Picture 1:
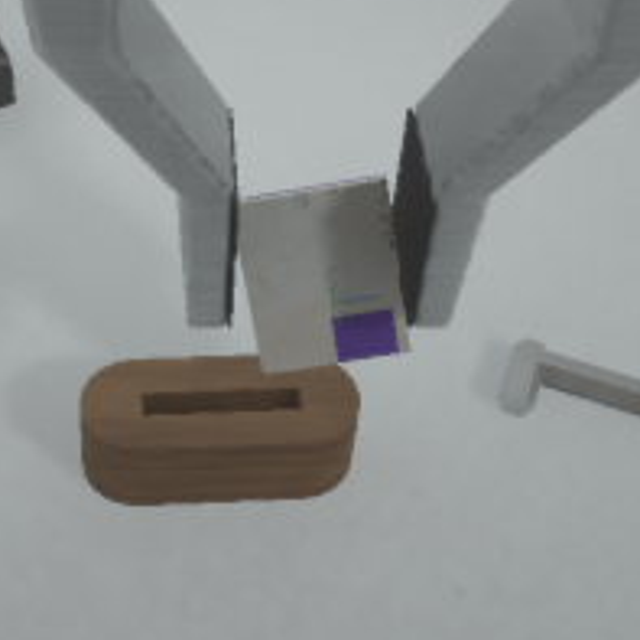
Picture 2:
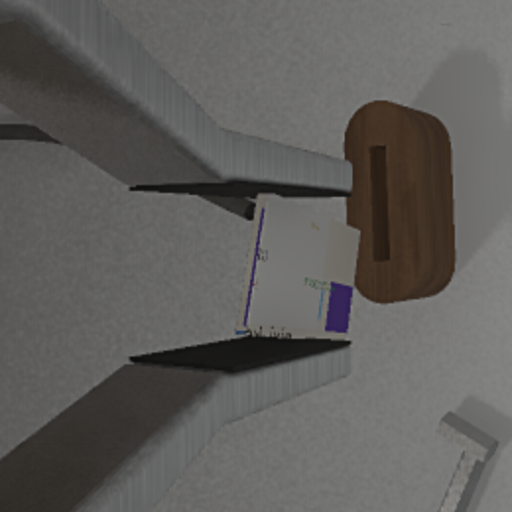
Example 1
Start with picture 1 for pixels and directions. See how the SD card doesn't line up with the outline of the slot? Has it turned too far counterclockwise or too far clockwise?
clockwise
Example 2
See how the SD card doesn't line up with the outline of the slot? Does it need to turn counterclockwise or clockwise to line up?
counterclockwise
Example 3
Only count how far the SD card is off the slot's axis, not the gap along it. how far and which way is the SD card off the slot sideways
18.0 mm right
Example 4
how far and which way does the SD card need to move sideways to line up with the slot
18.0 mm left
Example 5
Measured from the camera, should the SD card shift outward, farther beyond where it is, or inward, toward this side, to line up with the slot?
Inward
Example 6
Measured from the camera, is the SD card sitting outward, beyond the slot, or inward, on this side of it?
Outward
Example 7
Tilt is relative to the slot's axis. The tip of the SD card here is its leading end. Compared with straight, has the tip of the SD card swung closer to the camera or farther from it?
closer
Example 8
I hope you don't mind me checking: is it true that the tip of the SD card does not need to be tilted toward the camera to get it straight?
Yes
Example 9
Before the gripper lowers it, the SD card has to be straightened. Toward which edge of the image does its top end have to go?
Right
